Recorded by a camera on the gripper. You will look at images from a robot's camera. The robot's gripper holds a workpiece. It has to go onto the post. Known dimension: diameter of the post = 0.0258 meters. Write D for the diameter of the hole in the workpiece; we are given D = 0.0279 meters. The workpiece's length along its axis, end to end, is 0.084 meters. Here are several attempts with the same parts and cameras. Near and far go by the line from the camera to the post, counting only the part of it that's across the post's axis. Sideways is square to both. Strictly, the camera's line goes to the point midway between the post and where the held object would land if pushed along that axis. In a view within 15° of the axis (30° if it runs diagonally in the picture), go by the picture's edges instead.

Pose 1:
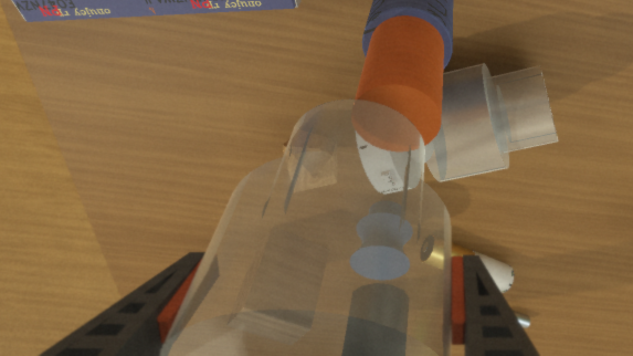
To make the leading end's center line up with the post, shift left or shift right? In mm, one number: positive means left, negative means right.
-8.7

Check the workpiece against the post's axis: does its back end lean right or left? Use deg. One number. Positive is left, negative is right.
-0.5
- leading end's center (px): (358, 149)

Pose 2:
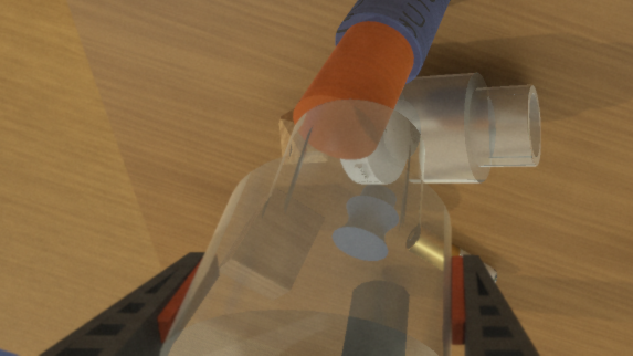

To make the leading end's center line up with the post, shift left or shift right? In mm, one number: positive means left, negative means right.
8.3

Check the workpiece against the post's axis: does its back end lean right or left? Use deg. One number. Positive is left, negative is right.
-9.7
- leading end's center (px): (358, 149)

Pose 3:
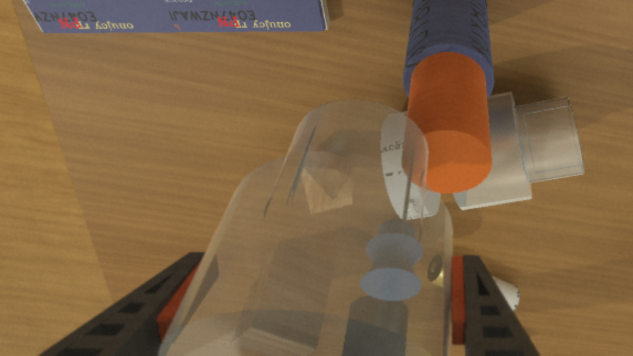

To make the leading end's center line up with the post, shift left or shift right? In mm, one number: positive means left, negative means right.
-23.5

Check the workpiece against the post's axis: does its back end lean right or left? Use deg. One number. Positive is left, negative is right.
0.9
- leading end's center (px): (362, 149)

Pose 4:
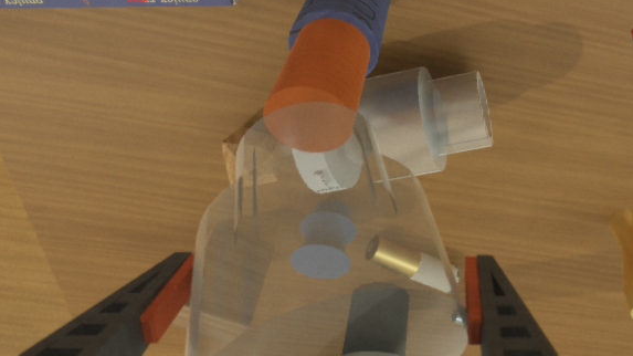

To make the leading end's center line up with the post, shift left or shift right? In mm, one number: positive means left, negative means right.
3.1

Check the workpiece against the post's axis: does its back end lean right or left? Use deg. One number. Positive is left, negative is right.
-16.9
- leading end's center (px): (309, 154)

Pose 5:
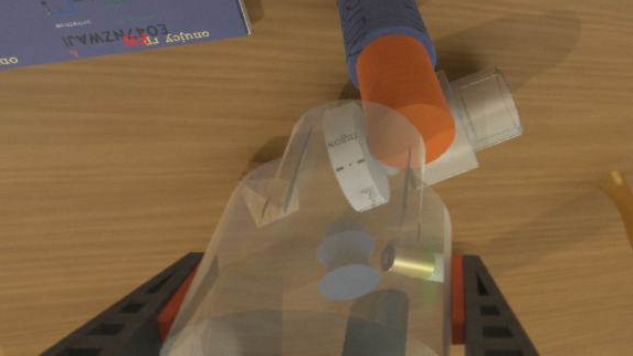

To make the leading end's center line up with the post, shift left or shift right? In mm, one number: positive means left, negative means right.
-15.5

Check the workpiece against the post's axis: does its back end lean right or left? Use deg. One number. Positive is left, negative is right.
14.4
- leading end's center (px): (358, 149)

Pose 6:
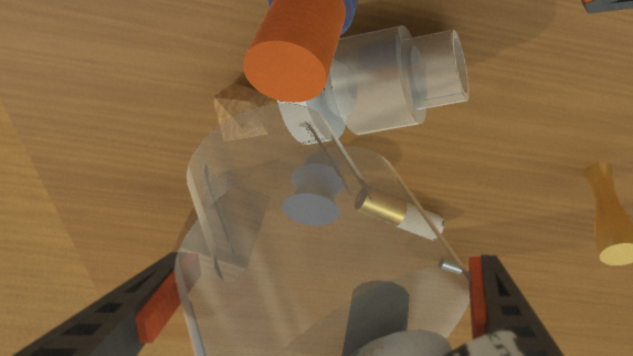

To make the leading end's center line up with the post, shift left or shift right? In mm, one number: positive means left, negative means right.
3.1

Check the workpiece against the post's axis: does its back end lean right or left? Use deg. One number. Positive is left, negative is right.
-30.3
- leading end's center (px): (264, 158)

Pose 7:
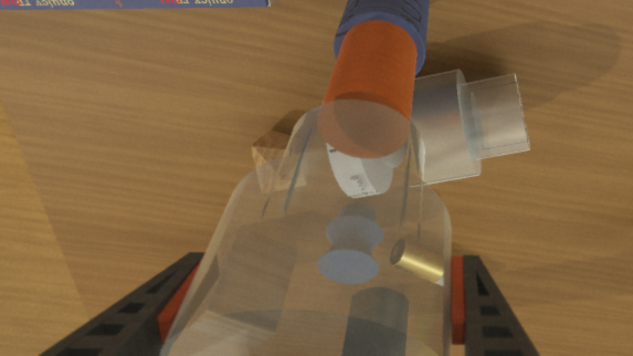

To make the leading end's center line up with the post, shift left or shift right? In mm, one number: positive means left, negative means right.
0.0

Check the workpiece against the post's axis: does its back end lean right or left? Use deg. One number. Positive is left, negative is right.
0.0
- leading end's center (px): (358, 149)

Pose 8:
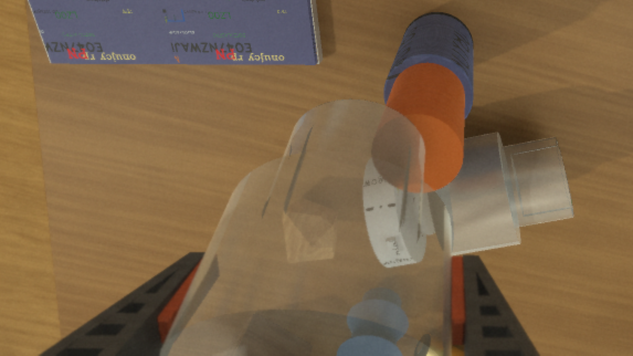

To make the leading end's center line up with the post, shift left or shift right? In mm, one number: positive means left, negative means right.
-15.7

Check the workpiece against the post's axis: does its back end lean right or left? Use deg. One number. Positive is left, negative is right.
-5.9
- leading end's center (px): (358, 149)
